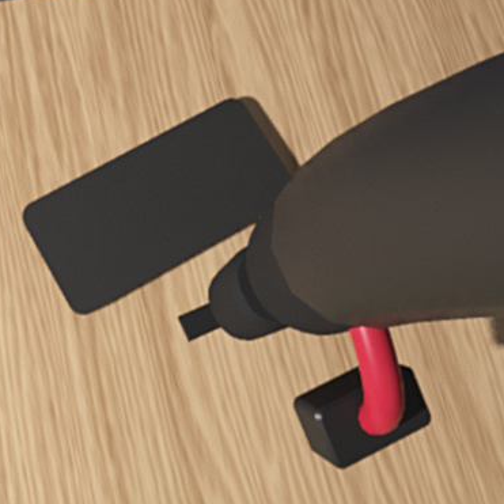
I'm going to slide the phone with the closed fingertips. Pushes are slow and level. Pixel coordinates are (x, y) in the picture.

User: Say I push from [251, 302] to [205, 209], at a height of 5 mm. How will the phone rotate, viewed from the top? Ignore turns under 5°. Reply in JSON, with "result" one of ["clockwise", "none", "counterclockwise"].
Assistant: {"result": "counterclockwise"}

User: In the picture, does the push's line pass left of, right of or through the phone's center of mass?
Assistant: Right of it

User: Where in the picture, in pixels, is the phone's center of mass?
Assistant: [159, 203]

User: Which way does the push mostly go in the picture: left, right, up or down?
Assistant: up
